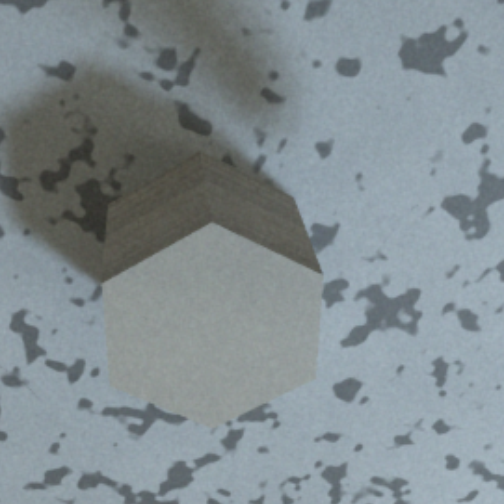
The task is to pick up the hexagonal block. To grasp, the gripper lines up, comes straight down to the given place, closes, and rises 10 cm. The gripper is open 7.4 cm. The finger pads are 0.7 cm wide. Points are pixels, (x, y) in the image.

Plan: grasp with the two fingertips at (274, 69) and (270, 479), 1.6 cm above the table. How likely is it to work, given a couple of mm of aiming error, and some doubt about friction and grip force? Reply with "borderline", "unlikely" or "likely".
borderline
